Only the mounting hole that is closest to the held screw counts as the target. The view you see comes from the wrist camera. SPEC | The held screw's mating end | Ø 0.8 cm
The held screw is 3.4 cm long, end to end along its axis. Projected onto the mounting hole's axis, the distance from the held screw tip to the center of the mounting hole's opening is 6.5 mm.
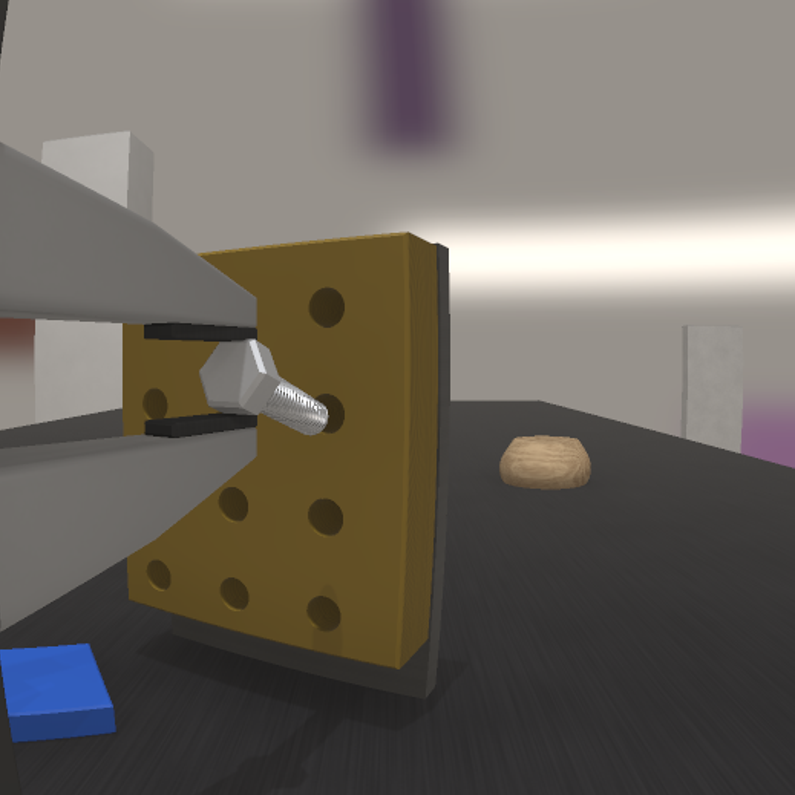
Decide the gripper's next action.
Tilt the held screw's rear end 18 deg toward the bottom of the picture and 5 deg further from the camera, pivoting on its tip. Move the held screw 0.5 mm toward the top of the picture. Then push it straight in.
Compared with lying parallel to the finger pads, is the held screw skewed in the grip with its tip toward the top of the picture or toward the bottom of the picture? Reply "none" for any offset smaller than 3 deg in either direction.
down
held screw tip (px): (312, 418)
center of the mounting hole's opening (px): (326, 414)
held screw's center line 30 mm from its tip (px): (241, 378)
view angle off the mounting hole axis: 28 deg
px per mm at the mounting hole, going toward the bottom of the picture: 4.4
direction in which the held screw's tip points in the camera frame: [0.49, 0.32, 0.81]
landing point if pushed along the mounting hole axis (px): (326, 416)
